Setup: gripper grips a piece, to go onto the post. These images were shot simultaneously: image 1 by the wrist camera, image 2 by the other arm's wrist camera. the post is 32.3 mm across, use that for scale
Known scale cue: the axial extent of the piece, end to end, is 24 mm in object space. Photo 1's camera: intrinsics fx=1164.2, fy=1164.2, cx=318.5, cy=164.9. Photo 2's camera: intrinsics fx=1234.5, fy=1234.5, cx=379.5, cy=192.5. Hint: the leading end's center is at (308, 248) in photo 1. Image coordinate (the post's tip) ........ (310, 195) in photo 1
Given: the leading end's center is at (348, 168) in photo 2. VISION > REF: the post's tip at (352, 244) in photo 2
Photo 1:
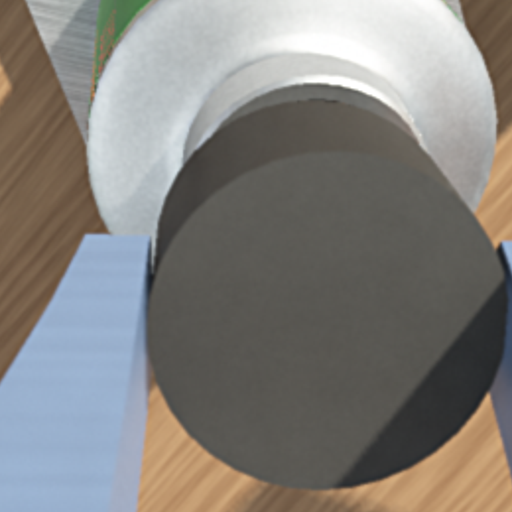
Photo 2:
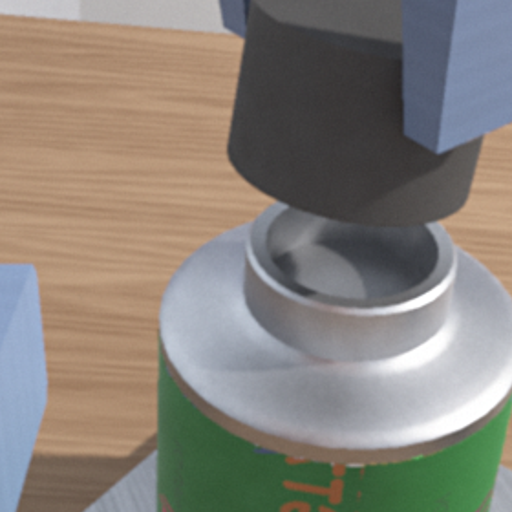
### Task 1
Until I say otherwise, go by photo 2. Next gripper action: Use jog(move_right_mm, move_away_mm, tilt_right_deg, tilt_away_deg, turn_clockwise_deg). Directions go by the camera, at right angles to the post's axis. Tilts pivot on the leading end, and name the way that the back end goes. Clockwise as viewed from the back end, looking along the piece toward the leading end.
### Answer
jog(1.9, -1.0, -5, -8, 0)
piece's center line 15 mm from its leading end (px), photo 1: (321, 294)
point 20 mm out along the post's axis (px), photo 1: (335, 272)
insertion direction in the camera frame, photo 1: [-0.15, -0.41, 0.90]
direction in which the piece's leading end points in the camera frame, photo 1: [-0.10, -0.26, 0.96]
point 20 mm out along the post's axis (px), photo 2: (366, 131)
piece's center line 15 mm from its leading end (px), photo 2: (368, 73)
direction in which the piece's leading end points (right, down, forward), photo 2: [-0.20, 0.89, 0.42]
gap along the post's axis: 12.8 mm
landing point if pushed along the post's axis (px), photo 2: (340, 238)
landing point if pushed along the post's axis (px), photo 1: (295, 201)
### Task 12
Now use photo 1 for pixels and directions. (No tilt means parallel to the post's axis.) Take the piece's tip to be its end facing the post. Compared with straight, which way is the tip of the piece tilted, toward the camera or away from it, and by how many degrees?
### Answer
Away from the camera, 9.8°
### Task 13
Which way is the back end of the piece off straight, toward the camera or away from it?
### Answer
Toward the camera, by 9.8°.
